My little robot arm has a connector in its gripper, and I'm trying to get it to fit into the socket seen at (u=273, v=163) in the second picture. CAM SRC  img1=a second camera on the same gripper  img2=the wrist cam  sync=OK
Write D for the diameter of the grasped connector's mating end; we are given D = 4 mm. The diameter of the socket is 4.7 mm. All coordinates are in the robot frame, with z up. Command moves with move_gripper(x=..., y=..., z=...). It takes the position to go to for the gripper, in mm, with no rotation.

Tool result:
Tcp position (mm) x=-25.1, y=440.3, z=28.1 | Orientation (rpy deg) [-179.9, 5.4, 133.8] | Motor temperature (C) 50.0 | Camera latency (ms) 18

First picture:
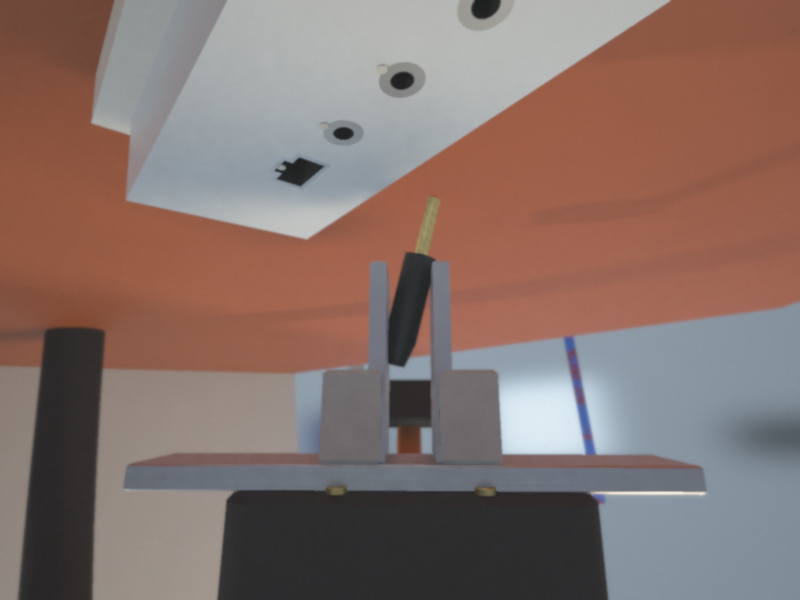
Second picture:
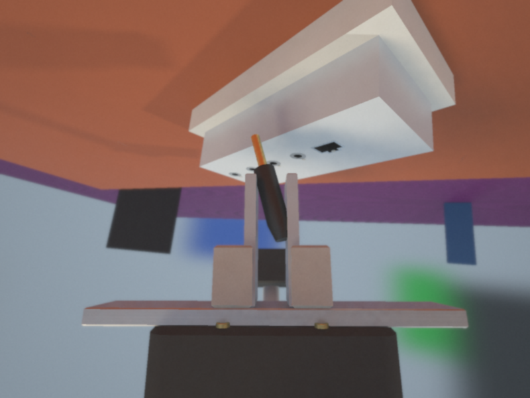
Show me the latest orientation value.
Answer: [-179.9, 5.4, 133.8]
